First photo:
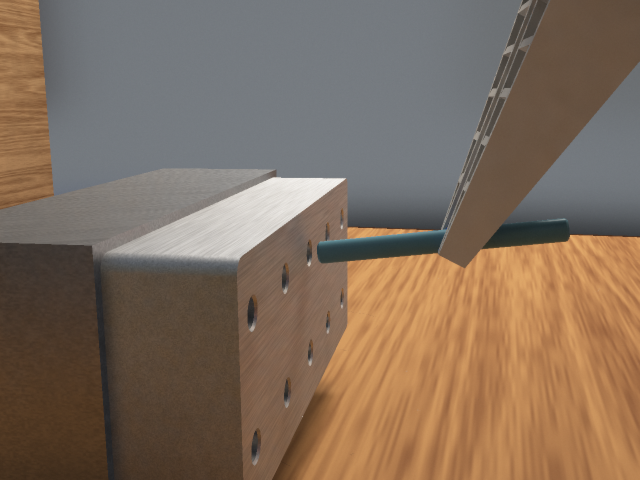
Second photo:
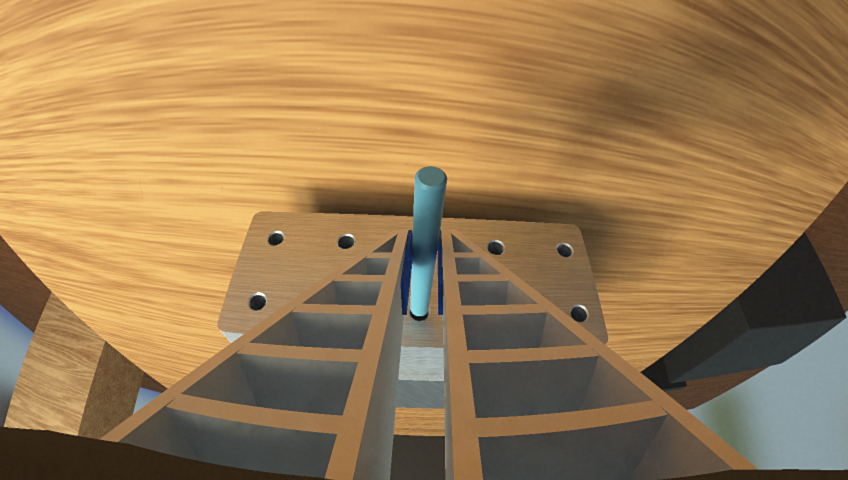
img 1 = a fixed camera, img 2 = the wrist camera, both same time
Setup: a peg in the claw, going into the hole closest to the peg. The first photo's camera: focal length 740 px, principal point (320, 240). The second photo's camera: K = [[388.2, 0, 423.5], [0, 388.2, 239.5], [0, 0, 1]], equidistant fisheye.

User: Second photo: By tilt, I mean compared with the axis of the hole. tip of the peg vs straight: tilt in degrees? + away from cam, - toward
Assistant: +7°
